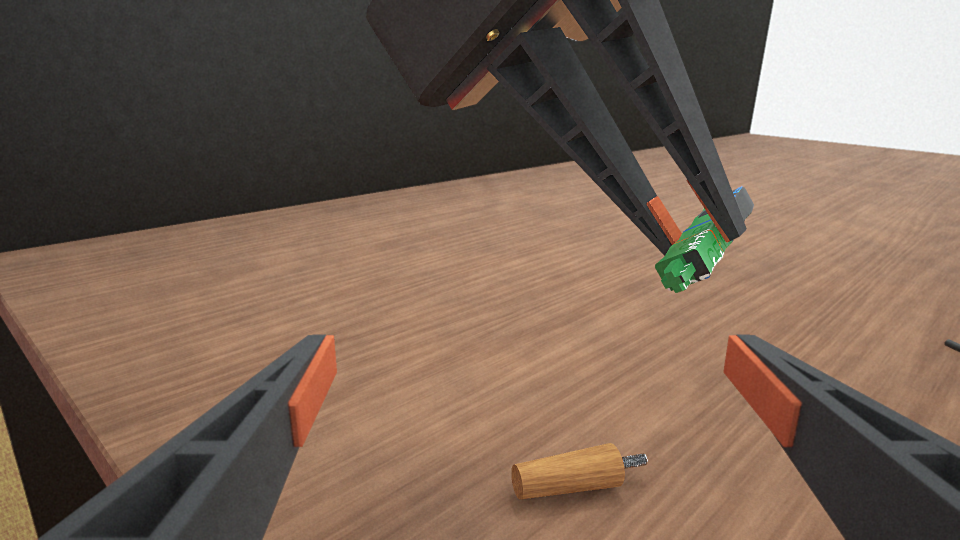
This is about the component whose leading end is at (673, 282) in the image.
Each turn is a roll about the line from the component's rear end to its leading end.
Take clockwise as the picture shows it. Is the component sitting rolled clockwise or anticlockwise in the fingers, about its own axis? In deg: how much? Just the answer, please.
clockwise, 5.1°
